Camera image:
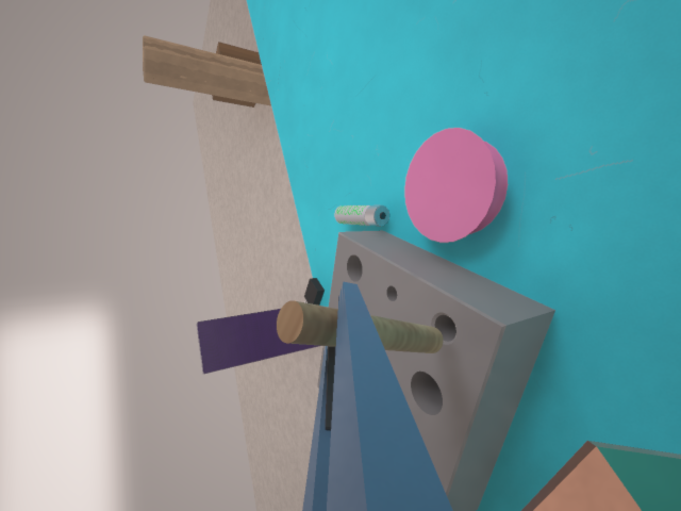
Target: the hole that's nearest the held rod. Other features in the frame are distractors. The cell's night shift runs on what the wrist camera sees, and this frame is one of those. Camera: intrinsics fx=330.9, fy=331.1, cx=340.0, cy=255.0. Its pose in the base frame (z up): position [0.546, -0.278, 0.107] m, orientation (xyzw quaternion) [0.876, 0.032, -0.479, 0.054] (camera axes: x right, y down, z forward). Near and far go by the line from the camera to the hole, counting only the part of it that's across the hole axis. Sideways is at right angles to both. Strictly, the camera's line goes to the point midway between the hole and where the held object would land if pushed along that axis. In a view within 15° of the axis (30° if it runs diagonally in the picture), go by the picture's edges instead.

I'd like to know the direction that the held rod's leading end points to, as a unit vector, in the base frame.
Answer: [-0.19, -0.32, -0.93]
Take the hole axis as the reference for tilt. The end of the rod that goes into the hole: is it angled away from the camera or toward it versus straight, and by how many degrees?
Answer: Away from the camera, 19°
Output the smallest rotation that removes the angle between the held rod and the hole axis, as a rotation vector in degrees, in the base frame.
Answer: [19, -11, 0]
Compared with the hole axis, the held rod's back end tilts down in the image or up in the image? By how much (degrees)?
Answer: 11 degrees up
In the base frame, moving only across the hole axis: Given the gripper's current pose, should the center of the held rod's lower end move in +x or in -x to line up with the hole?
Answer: -x
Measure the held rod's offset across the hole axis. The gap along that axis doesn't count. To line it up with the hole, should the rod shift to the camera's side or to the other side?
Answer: the other side
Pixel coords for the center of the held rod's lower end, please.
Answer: [430, 339]
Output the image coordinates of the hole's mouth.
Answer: [443, 328]
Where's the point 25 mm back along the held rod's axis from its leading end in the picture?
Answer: [396, 335]
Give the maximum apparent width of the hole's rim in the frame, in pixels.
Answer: 28
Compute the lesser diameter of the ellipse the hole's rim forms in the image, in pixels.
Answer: 20
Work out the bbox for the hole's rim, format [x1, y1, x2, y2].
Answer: [433, 315, 454, 342]
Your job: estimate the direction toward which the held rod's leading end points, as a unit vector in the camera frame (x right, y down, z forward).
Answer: [0.68, 0.24, 0.69]
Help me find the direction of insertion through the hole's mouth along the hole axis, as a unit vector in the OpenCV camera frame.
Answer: [0.84, -0.06, 0.54]
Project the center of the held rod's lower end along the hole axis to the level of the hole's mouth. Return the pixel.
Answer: [450, 334]
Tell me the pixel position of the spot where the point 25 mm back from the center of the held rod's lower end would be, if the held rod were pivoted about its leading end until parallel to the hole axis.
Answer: [384, 353]
